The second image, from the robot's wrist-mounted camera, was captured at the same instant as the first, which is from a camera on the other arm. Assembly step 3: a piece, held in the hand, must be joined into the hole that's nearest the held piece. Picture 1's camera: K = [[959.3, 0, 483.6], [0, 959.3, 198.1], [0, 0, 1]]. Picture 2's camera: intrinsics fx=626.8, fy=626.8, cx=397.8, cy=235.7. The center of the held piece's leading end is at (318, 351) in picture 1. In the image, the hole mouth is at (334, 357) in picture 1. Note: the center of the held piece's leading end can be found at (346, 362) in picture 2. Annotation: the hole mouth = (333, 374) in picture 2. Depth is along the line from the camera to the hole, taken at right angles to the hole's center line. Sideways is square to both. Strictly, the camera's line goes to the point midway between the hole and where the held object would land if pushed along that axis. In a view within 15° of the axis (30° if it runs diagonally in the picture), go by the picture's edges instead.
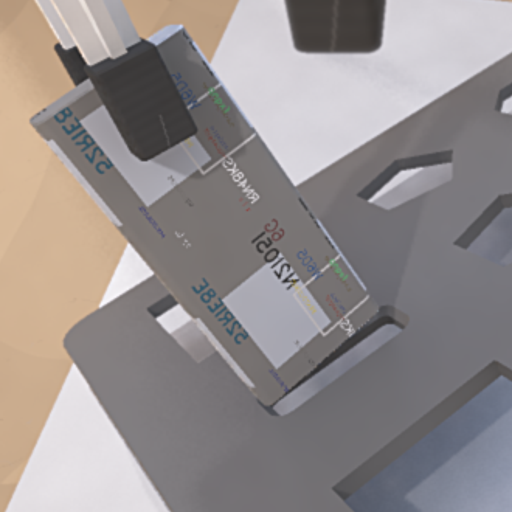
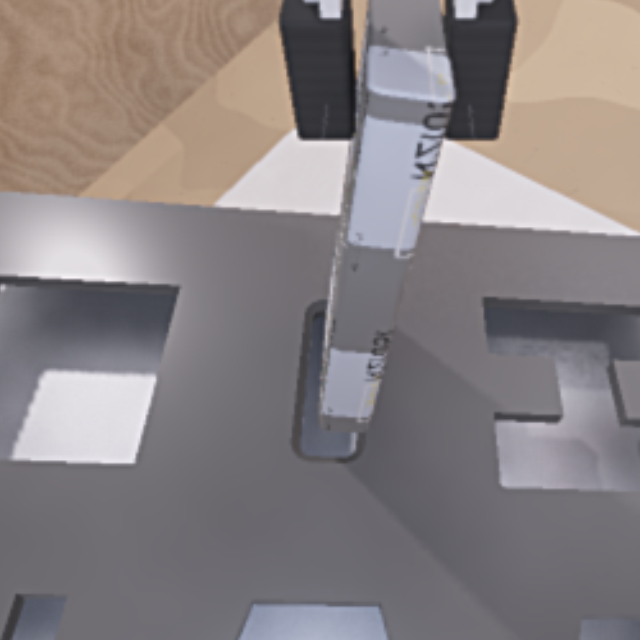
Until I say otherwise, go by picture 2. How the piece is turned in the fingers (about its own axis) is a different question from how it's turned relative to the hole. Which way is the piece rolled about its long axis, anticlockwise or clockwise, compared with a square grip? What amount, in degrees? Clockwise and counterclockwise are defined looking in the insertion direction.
1 degree anticlockwise
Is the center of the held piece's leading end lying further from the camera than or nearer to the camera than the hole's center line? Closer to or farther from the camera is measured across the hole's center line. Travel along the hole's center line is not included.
further
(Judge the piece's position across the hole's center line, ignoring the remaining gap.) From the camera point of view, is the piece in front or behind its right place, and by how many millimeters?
Behind, 2.2 mm
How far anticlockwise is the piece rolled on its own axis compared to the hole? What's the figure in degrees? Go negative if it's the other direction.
0
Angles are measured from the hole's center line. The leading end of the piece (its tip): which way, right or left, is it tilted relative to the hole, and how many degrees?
Left, 3°
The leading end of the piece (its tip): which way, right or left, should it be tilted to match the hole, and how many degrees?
Right, 3°
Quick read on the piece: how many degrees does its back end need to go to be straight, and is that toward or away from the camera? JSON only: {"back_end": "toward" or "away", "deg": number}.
{"back_end": "toward", "deg": 7}
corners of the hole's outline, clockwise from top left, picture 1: (260, 394), (382, 307), (406, 322), (281, 413)
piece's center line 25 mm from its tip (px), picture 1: (263, 279)
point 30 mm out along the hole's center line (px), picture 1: (283, 263)
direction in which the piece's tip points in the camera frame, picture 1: [0.45, 0.77, 0.45]
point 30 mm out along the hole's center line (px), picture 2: (337, 307)
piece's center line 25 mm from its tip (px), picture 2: (359, 295)
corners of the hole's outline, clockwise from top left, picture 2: (313, 305), (362, 308), (356, 454), (298, 452)
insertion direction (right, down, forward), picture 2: [-0.11, 0.63, 0.77]
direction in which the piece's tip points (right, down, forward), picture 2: [-0.16, 0.71, 0.69]
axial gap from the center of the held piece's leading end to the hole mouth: 2.5 mm
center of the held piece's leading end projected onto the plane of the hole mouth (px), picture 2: (346, 366)
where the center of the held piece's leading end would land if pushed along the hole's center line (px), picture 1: (322, 358)
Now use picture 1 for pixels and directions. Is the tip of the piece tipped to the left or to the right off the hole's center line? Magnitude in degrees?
7 degrees right
